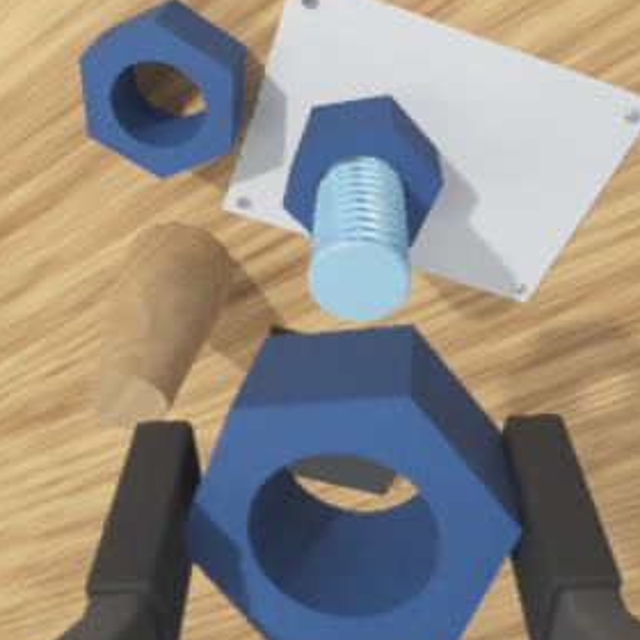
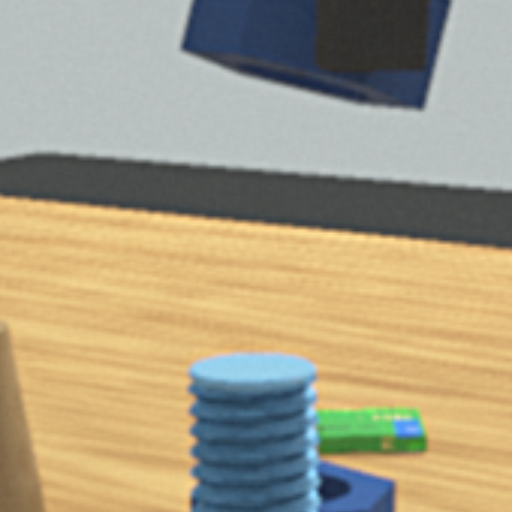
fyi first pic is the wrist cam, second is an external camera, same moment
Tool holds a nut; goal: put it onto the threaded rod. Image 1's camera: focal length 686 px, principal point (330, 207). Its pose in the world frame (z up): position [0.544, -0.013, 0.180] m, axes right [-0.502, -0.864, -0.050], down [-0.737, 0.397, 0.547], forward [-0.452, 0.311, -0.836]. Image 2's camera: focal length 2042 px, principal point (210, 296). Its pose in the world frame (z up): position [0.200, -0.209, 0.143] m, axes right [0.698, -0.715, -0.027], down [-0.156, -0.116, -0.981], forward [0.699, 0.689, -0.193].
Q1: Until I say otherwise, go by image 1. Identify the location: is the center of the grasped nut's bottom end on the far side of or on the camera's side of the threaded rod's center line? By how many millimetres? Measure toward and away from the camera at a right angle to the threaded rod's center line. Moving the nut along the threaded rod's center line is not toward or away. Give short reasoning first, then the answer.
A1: Image 1: leading end at (357, 443), threaded rod at (359, 284)
Image 2: leading end at (301, 81), threaded rod at (251, 366)
Let g be the gap along the axis, d the offset away from image 1's camera, and s the offset to the right in image 1
s ≈ 0.4 mm
In image 1 it looks 24.4 mm out along the axis: 0.64 g + 0.77 d = 24.4
In image 2 it looks 49.8 mm out along the axis: 0.97 g - 0.07 d - 0.22 s = 49.8
Solving: g = 50.7 mm, d = -10.4 mm
Final answer: 10.4 mm to the camera's side
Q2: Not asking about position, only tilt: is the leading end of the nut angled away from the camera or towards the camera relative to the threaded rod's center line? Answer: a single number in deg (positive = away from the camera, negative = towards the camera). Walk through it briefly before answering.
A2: If it were straight, the nut would be seen about 52° from end-on
It's seen about 35° from end-on
Its rear end leans 52 - 35 = 17° towards the camera, so its leading end points away from the camera
Final answer: 17
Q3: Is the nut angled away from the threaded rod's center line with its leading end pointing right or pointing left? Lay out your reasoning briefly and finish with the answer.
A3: Leading end at (357, 443)
20 mm back along its center line: (342, 536)
If it were straight, that would be at (355, 571)
The difference has a component of 13.4 px left
At about 7.79 px/mm, that's 13.4 / 7.79 = 1.7 mm
Its rear end leans asin(1.7 / 20) = 5° that way, so its leading end points right
Final answer: Right
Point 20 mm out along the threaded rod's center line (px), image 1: (357, 348)
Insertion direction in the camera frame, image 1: [0.05, -0.55, 0.84]
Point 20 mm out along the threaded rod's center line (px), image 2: (249, 256)
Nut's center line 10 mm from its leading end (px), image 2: (315, 25)
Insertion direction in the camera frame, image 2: [0.03, 0.98, 0.19]
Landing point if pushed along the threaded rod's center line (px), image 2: (306, 362)
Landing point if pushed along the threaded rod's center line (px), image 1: (361, 248)
